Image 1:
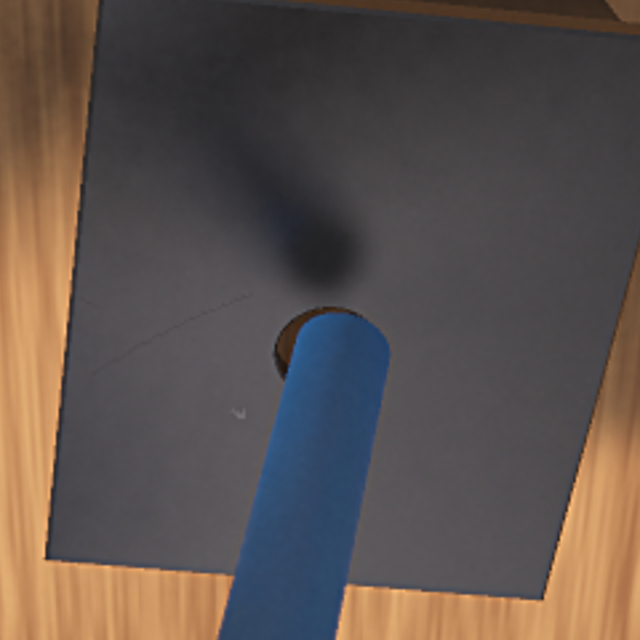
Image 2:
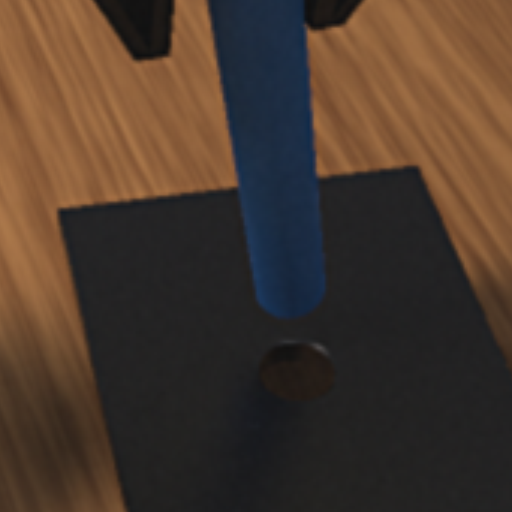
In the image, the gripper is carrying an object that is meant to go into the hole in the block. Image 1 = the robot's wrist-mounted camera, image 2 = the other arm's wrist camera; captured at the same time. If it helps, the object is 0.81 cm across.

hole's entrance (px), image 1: [327, 353]
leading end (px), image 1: [342, 349]
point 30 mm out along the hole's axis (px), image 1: [368, 565]
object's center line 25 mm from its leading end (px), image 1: [292, 568]
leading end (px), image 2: [290, 287]
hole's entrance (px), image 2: [297, 369]
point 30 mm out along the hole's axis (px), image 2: [331, 160]
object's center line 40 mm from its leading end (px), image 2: [258, 27]
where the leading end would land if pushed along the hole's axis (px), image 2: [283, 337]
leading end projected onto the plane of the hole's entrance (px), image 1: [332, 301]

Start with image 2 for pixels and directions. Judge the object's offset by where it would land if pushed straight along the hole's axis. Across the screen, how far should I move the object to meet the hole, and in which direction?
2.3 mm to the right

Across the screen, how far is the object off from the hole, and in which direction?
2.3 mm to the left

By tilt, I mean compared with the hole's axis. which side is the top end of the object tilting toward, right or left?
left

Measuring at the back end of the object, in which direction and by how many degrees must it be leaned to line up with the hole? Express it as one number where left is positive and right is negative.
-8°

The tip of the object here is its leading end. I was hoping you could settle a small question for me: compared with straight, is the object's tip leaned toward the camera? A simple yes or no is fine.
No

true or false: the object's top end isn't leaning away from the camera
true

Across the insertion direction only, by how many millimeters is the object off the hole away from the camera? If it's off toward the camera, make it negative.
+4.9 mm

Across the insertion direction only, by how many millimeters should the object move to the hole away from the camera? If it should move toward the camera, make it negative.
-4.9 mm
